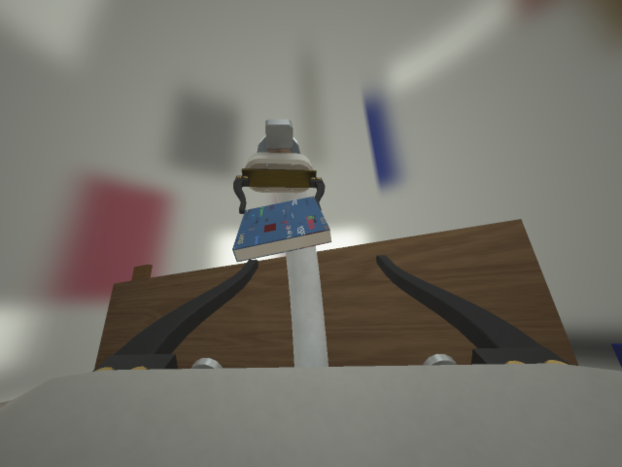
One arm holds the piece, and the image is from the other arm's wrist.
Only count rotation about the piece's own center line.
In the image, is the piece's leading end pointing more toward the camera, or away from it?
Toward
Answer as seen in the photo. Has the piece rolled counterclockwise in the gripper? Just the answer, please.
Yes
